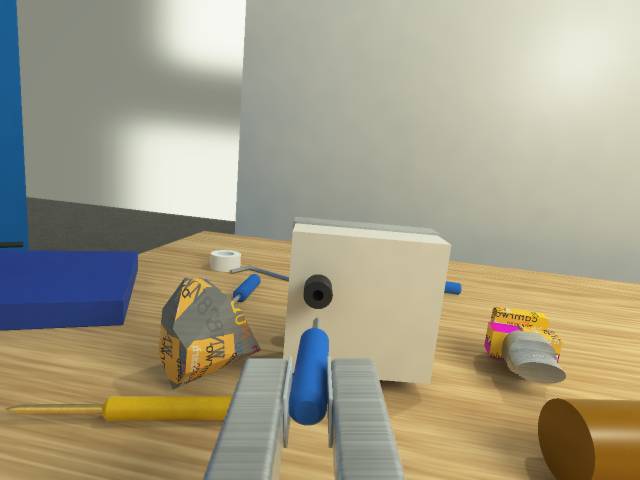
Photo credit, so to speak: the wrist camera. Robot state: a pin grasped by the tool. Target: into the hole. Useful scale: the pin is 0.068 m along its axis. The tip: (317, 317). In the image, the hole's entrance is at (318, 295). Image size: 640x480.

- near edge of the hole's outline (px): (318, 290)
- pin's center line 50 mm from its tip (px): (310, 377)
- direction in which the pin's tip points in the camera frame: [0.04, -0.20, 0.98]
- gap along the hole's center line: 8.9 mm
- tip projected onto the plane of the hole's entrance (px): (317, 310)
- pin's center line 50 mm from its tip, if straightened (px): (316, 377)
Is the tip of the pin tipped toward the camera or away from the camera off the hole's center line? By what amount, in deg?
0°
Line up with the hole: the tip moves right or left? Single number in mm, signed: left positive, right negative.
-0.3
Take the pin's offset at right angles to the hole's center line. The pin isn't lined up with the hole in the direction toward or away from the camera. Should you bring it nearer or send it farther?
Nearer
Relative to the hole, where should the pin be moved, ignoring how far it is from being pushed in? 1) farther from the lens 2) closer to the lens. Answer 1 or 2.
2
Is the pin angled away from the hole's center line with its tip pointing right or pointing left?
right
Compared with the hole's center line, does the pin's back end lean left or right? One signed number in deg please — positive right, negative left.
-2
